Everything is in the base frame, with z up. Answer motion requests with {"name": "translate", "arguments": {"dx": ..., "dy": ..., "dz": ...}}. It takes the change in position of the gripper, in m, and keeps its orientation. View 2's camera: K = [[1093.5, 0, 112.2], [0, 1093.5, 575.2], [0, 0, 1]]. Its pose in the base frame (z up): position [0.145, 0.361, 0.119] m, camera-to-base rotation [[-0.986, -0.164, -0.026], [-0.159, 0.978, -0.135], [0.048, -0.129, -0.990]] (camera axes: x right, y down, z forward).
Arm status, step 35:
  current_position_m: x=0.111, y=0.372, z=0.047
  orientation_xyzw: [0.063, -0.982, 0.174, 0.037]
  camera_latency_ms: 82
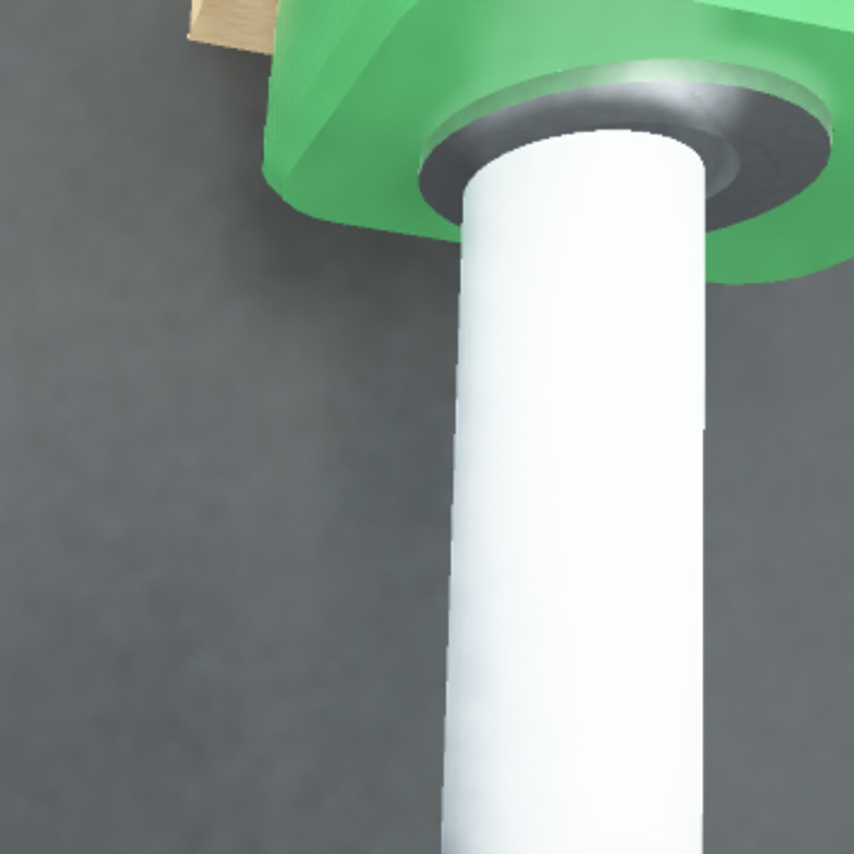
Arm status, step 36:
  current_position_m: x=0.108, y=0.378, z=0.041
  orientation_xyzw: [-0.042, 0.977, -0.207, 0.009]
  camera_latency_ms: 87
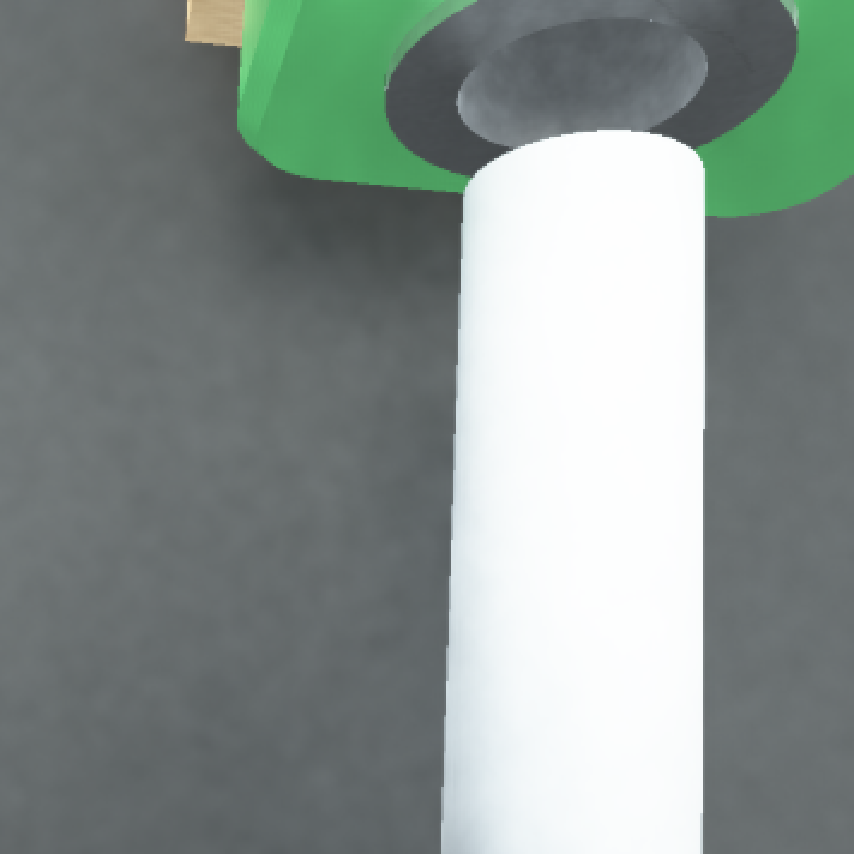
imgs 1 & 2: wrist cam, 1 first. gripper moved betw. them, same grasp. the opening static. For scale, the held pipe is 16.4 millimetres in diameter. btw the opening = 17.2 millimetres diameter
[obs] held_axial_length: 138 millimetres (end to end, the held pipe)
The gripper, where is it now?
x=0.108, y=0.378, z=0.041

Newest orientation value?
[-0.042, 0.977, -0.207, 0.009]

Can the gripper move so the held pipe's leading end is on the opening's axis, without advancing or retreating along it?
{"name": "translate", "arguments": {"dx": 0.000, "dy": 0.000, "dz": 0.000}}
